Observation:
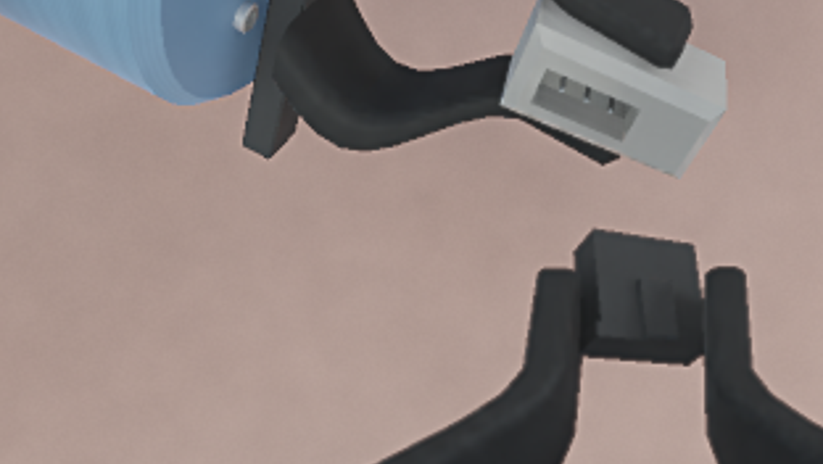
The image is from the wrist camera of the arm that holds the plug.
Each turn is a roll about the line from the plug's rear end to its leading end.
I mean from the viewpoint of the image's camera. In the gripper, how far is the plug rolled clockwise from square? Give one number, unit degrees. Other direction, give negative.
29.0
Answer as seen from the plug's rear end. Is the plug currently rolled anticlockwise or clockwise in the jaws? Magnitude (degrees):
Clockwise, 29.0°
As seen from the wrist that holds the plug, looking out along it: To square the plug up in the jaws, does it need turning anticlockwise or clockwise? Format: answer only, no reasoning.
Anticlockwise
